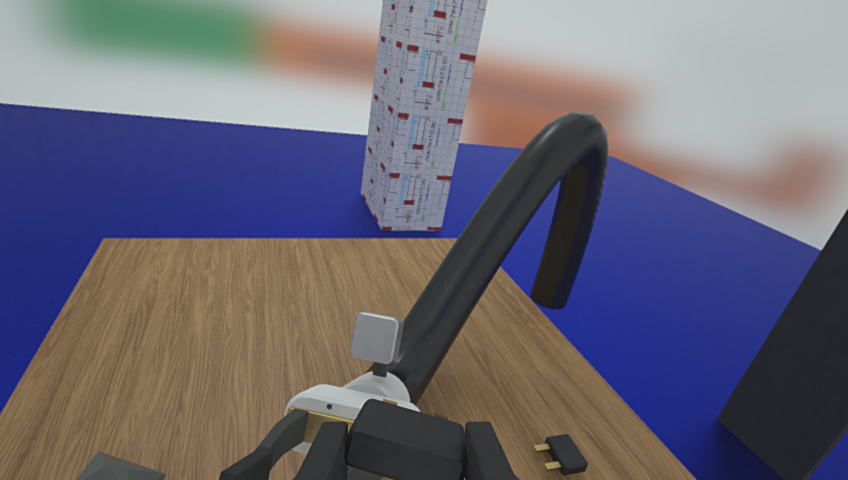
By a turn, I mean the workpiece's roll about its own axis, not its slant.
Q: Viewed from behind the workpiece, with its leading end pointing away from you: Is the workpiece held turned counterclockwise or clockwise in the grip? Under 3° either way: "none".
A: Clockwise
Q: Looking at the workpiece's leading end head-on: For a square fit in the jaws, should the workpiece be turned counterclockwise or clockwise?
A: Clockwise
